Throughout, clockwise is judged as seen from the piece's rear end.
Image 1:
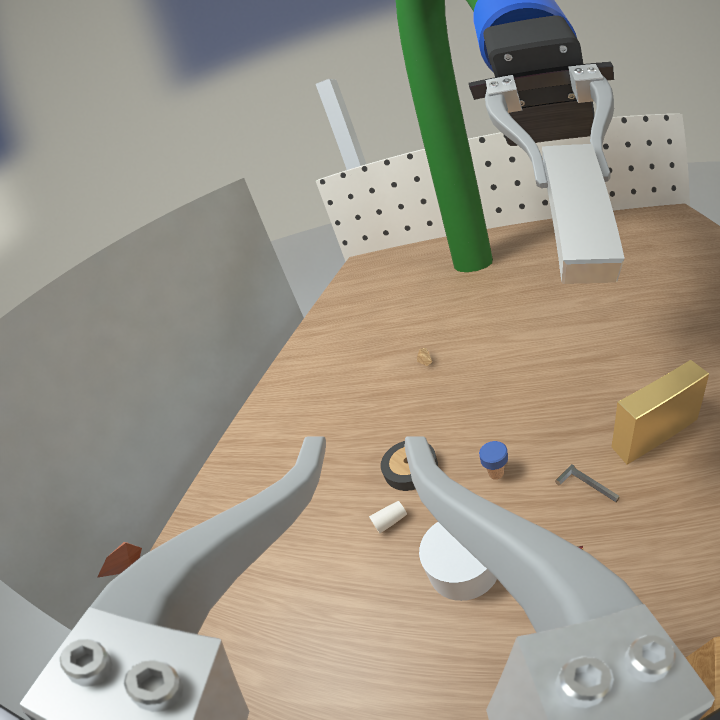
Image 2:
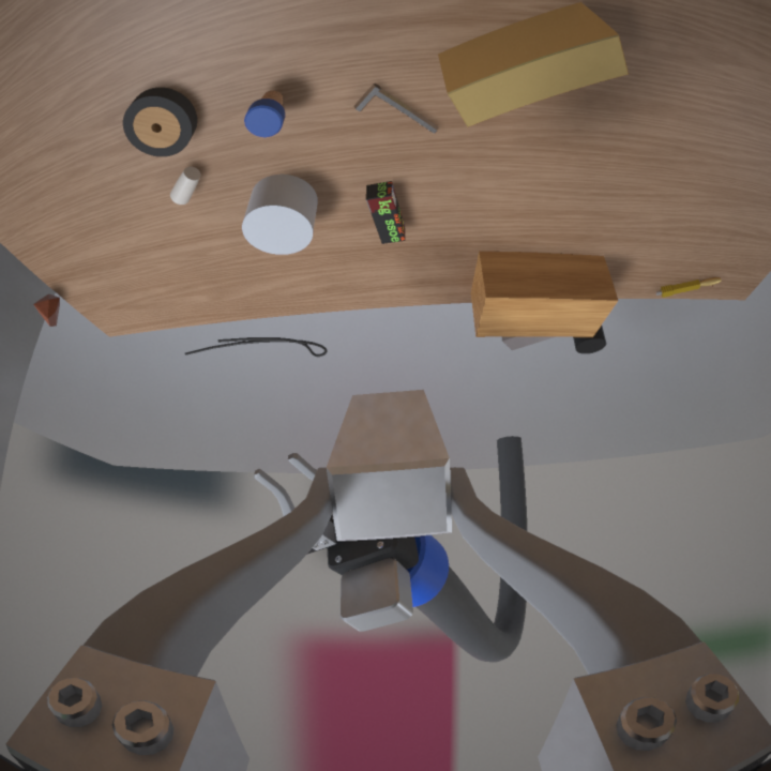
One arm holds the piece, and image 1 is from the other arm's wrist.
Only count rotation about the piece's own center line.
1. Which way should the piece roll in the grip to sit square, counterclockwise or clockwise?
clockwise
